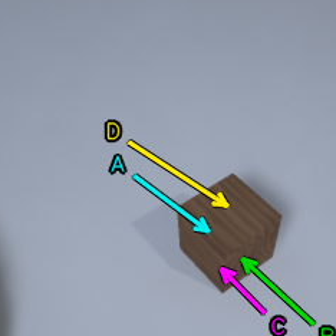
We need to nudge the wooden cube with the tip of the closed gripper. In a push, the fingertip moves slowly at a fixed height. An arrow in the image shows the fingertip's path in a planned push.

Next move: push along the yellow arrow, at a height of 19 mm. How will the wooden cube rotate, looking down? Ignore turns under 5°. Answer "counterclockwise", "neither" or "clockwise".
clockwise
